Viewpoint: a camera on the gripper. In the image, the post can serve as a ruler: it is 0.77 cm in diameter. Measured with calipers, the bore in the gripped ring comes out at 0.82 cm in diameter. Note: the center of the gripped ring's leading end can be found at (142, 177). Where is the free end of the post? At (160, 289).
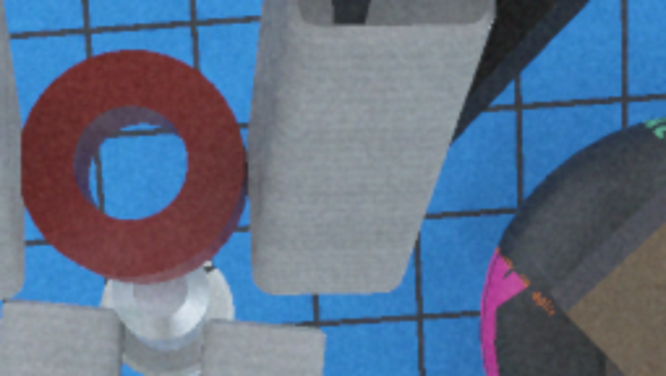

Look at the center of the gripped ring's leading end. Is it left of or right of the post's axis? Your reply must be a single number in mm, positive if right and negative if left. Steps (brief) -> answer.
Leading end at (142, 177), post at (160, 289)
Gap along the axis ≈ 2.4 mm
Pushed straight on, it lands at (143, 181)
Its miss has a component of 16.9 px left
Scale that way ≈ 12.83 px/mm
Offset = 16.9 / 12.83 = 1.3 mm
So: -1.3
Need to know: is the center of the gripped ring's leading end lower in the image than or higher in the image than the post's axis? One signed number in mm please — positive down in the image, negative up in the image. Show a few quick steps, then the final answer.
Leading end at (142, 177), post at (160, 289)
Gap along the axis ≈ 2.4 mm
Pushed straight on, it lands at (143, 181)
Its miss has a component of 108.8 px up in the image
Scale that way ≈ 12.79 px/mm
Offset = 108.8 / 12.79 = 8.5 mm
So: -8.5
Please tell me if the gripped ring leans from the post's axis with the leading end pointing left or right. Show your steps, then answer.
Leading end at (142, 177)
10 mm back along its center line: (129, 161)
If it were straight, that would be at (138, 161)
The difference has a component of 9.6 px left
At about 13.96 px/mm, that's 9.6 / 13.96 = 0.7 mm
Its back end leans asin(0.7 / 10) = 4° that way, so its leading end points right
So: Right
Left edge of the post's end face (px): (132, 289)
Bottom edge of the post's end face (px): (160, 317)
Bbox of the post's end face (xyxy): [132, 262, 187, 317]
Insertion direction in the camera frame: [0.02, 0.06, 1.00]
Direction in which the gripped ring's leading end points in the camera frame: [0.09, 0.06, 0.99]
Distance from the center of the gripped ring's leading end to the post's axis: 8.6 mm
